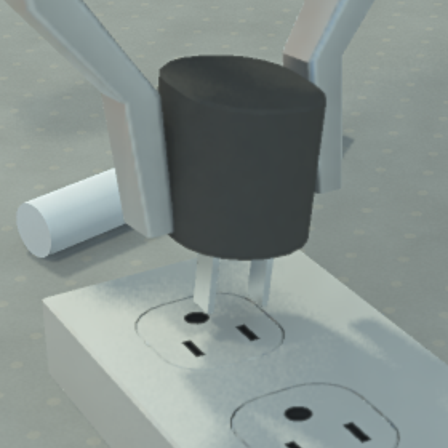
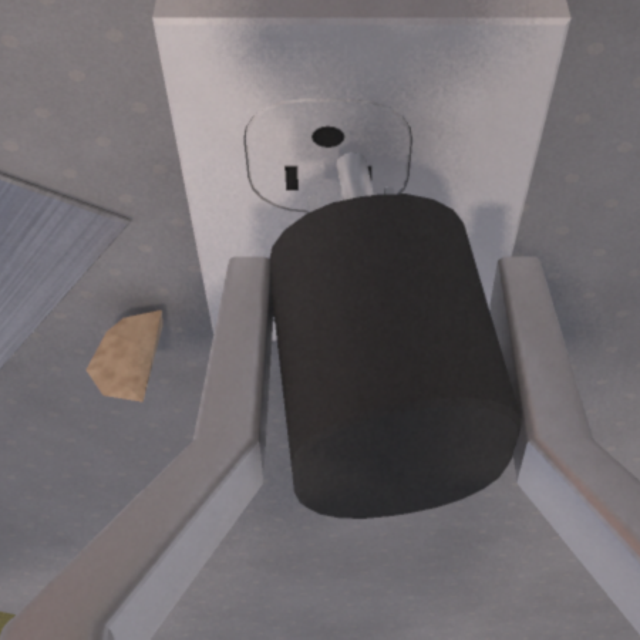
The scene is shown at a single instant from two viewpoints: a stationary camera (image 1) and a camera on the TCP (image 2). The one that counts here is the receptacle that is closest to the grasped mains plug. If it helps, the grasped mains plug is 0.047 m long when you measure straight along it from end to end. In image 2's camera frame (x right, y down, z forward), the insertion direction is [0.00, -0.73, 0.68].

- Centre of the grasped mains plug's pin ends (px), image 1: [219, 294]
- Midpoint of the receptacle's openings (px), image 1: [209, 329]
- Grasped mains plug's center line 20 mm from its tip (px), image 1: [228, 206]
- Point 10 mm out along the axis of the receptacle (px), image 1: [207, 288]
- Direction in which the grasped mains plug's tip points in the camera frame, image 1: [-0.09, 0.90, 0.43]
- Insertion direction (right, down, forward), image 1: [0.04, 0.87, 0.49]
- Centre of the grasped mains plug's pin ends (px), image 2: [350, 182]
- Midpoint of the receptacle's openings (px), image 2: [328, 159]
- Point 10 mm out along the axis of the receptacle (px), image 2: [328, 207]
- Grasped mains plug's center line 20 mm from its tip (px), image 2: [371, 288]
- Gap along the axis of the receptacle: 6.5 mm
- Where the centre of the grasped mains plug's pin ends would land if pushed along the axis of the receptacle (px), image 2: [349, 151]
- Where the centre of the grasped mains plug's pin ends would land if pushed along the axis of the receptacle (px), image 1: [220, 321]

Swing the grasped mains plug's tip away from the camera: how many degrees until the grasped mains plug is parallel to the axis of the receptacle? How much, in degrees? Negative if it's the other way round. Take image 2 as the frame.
0

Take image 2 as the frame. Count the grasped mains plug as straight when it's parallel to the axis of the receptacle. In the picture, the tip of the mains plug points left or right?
left

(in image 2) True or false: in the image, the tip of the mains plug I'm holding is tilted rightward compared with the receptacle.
False

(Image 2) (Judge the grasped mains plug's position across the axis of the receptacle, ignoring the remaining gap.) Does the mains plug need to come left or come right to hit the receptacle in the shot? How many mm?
Left, 3.6 mm

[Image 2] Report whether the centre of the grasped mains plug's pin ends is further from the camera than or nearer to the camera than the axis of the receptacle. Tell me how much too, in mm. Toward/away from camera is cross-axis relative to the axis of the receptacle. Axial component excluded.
2.1 mm nearer

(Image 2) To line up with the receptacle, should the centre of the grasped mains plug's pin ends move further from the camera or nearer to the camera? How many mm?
2.1 mm further
